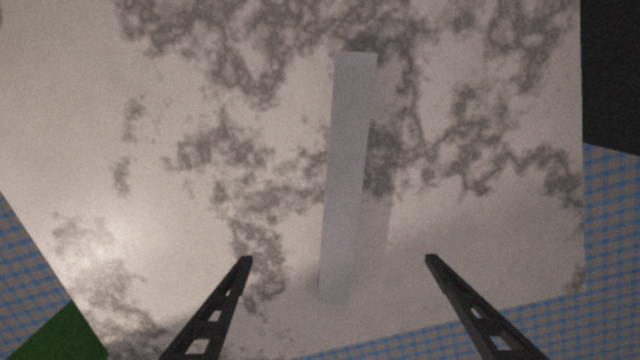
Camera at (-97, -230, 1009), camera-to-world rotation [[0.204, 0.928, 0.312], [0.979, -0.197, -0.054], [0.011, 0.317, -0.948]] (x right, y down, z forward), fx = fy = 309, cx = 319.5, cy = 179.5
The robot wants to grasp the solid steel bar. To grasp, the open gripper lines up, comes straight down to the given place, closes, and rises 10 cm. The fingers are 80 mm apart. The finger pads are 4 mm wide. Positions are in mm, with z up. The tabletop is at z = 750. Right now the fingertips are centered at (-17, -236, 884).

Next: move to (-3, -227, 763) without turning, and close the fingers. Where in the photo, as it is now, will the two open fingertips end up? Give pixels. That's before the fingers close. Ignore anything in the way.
(295, 190) and (389, 189)

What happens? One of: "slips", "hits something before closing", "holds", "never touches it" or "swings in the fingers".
holds
